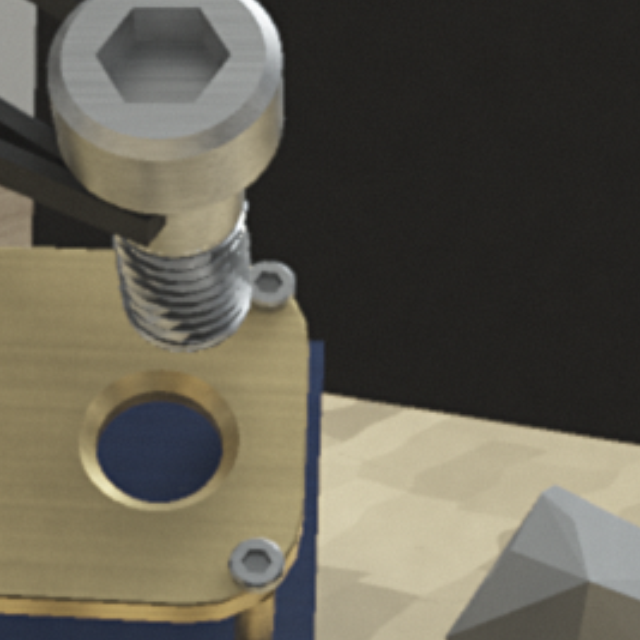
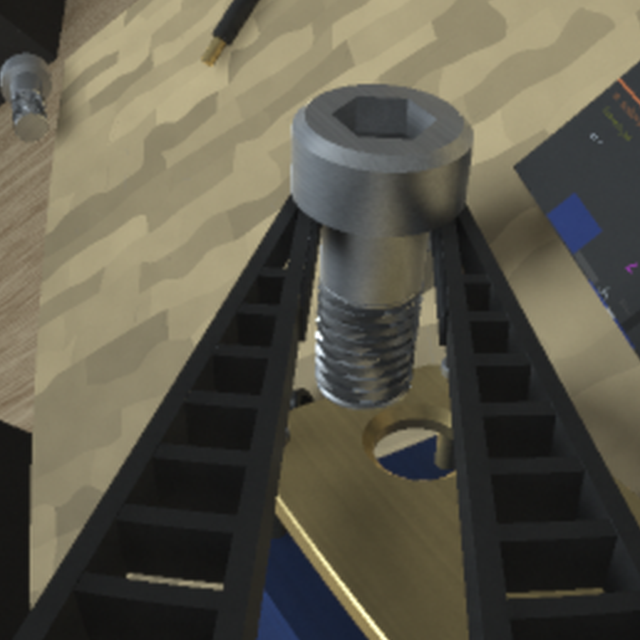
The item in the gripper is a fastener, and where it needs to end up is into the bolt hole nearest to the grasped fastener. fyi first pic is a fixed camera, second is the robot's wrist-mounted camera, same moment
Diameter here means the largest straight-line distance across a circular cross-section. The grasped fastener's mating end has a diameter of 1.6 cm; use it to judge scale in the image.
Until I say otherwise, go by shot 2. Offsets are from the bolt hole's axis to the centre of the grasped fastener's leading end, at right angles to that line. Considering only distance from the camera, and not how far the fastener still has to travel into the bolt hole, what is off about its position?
It is too close to the camera
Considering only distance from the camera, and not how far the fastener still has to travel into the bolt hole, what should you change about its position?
Move it farther from the camera
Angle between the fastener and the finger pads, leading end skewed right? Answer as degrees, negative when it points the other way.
-2
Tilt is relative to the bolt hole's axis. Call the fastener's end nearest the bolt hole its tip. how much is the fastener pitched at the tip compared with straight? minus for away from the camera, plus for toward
-2°
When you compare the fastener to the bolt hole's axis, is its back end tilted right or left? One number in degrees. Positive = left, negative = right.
-1
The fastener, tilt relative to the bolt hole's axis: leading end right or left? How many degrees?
left, 1°
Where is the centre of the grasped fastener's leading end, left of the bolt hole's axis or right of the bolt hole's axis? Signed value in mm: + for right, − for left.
-10
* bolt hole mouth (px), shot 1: (158, 439)
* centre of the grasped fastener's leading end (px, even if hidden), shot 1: (186, 300)
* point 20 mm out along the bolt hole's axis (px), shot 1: (156, 358)
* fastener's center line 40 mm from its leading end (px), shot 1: (167, 103)
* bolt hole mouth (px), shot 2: (420, 440)
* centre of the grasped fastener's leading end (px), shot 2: (363, 380)
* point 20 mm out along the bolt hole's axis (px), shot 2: (428, 355)
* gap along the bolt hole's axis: 17 mm
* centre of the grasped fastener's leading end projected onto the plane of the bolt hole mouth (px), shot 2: (359, 450)
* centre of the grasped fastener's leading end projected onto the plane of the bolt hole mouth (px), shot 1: (187, 368)
